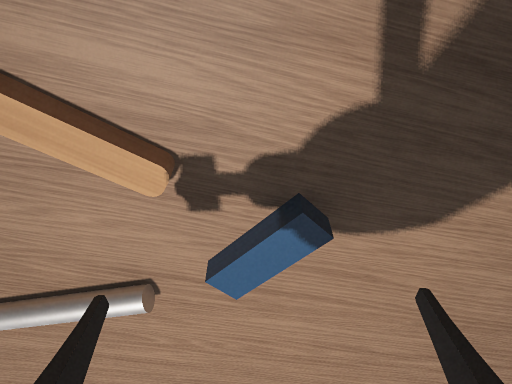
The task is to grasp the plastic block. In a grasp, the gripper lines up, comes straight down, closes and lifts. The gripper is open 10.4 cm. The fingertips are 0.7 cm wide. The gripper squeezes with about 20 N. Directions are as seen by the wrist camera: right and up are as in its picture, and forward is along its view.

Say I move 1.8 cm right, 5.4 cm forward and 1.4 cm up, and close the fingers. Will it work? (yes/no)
yes

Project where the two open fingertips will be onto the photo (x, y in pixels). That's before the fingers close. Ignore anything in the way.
(192, 236) and (398, 231)

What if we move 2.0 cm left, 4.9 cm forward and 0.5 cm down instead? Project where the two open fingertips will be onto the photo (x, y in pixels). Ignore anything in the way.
(112, 276) and (324, 271)

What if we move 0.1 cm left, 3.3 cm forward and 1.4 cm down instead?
(140, 306) and (376, 301)

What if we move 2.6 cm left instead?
(30, 299) and (340, 292)

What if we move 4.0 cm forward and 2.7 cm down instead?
(147, 328) and (372, 323)

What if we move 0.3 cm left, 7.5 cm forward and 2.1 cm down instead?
(162, 291) and (344, 287)

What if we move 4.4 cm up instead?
(107, 168) and (417, 160)

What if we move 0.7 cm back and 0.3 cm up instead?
(96, 298) and (428, 290)

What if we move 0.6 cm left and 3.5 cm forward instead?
(130, 273) and (364, 267)
